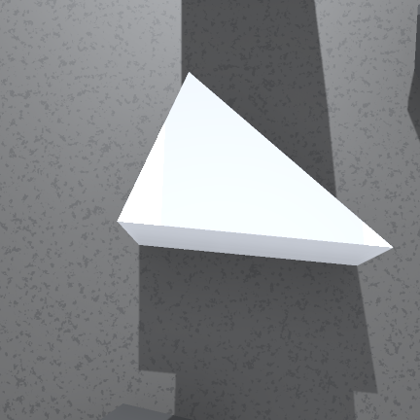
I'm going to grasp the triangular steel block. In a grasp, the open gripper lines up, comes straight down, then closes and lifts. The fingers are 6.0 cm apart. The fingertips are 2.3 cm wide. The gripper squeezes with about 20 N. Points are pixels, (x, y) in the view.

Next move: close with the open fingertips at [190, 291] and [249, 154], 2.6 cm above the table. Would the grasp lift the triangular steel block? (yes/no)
no
